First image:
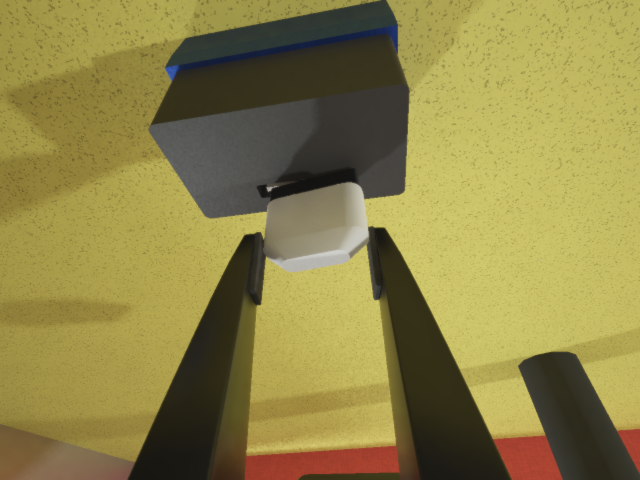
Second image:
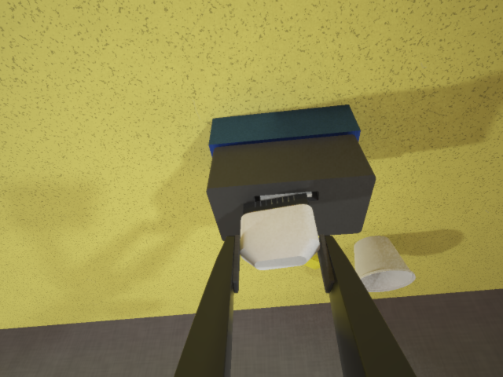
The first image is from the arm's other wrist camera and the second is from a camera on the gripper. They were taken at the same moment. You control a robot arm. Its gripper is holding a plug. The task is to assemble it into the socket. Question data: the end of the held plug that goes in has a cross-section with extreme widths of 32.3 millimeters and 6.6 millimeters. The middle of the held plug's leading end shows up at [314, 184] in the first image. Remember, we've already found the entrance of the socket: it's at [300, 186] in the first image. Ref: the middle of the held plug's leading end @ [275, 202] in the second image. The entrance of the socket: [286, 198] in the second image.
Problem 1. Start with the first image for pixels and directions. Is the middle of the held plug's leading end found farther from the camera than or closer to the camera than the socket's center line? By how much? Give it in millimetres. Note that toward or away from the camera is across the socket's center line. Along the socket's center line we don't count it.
Closer, 2.3 mm

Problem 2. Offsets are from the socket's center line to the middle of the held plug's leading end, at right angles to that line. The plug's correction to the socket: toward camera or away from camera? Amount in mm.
Away from camera, 2.3 mm.

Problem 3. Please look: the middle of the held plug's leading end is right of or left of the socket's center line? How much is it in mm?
Right, 5.2 mm

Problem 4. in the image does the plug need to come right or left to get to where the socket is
left

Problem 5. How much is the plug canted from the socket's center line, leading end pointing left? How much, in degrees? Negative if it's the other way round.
0

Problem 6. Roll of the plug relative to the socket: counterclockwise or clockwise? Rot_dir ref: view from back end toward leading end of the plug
Counterclockwise

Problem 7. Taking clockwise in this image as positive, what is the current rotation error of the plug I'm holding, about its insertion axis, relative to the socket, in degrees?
-8°

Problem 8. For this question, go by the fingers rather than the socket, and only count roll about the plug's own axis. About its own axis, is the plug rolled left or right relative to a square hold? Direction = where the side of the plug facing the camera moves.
Left
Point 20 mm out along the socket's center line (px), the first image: [299, 227]
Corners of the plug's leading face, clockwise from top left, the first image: [270, 187], [355, 167], [359, 180], [277, 199]
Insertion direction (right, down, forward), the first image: [-0.02, -0.79, 0.62]
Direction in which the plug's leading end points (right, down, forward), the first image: [-0.02, -0.79, 0.62]
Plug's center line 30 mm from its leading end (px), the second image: [279, 254]
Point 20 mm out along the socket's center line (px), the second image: [290, 230]
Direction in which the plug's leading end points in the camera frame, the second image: [0.00, -0.69, 0.73]
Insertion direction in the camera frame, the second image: [0.00, -0.69, 0.73]
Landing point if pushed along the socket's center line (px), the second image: [275, 200]
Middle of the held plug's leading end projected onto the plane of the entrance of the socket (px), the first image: [314, 182]
